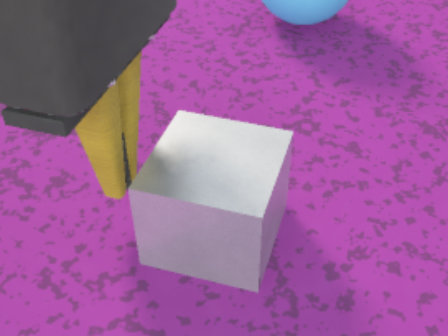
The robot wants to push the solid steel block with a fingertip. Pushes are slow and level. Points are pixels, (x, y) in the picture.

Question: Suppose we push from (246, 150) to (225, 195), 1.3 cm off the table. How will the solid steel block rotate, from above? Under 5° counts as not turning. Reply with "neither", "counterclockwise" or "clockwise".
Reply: neither
